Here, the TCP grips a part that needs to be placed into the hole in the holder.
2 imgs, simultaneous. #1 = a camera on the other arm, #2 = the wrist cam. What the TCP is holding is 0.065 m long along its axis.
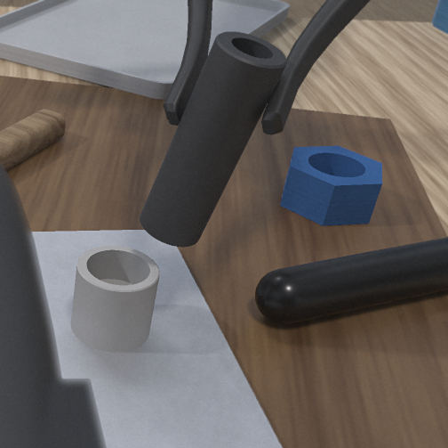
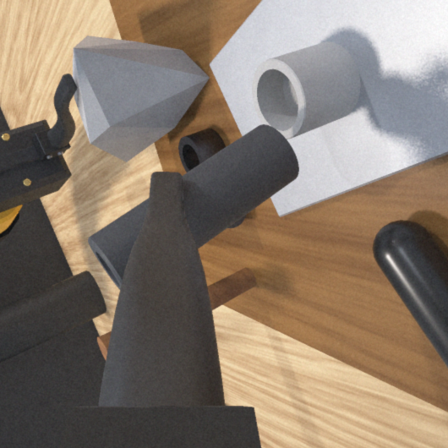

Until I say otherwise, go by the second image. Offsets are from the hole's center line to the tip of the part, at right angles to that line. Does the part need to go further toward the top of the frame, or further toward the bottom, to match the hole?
Further toward the top

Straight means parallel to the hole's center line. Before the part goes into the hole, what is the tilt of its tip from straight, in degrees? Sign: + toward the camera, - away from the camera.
+6.2°

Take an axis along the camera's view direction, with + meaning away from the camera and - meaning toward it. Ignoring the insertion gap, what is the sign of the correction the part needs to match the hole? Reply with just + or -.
+

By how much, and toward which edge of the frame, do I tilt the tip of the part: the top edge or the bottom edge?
11.2° toward the bottom edge

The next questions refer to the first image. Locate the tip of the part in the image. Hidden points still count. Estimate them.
(169, 226)

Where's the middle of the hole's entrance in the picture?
(118, 267)

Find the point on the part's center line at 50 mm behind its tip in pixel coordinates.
(230, 95)

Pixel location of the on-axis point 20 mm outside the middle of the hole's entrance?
(125, 215)

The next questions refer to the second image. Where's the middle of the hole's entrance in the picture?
(276, 100)

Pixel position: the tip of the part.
(275, 153)

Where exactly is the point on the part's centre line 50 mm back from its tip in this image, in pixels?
(151, 239)

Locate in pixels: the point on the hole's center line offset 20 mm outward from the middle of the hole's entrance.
(230, 117)

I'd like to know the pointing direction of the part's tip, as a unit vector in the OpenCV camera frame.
[0.79, -0.55, 0.28]

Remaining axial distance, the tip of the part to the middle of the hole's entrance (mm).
12.9 mm

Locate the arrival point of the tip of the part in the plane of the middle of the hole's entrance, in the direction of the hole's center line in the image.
(305, 141)

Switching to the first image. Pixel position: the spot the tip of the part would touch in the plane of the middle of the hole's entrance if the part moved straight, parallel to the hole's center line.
(164, 258)
